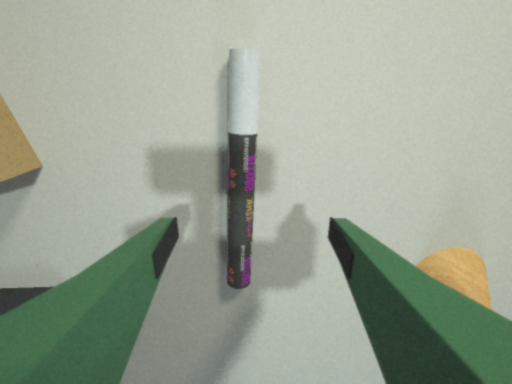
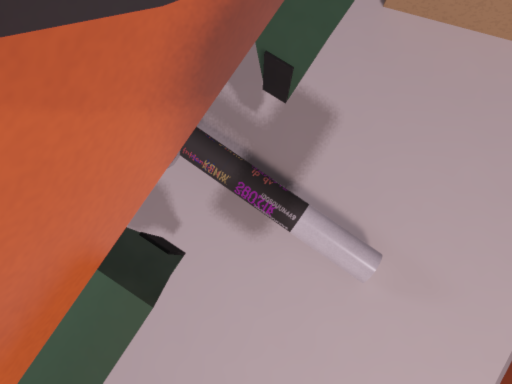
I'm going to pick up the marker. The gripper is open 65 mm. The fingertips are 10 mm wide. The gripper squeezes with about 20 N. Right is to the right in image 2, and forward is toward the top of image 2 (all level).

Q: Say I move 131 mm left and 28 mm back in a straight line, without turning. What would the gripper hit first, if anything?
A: Nothing
